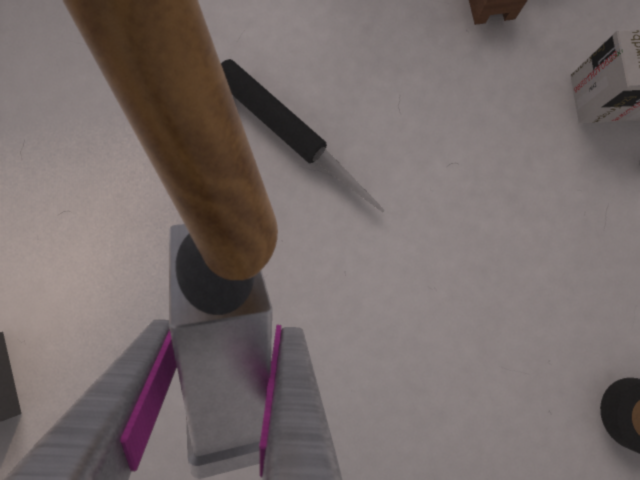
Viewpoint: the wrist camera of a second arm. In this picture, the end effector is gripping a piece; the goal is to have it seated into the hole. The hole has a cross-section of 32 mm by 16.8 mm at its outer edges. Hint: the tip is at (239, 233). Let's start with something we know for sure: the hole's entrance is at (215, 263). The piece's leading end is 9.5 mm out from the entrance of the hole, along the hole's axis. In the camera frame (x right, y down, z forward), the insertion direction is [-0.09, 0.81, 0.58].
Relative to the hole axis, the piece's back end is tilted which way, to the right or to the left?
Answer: left
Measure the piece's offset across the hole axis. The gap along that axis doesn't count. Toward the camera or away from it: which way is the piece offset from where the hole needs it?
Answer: Toward
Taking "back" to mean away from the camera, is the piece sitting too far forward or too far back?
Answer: too far forward
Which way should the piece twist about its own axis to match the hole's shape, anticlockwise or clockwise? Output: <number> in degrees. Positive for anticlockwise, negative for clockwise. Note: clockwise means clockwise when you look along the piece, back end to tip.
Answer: +1
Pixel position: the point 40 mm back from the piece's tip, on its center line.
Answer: (146, 23)
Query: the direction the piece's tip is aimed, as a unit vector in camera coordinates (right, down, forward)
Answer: [0.21, 0.75, 0.62]
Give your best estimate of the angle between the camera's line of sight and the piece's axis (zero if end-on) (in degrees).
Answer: 56°
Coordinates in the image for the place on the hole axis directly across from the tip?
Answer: (212, 227)
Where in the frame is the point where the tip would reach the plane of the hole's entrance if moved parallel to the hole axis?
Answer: (240, 268)
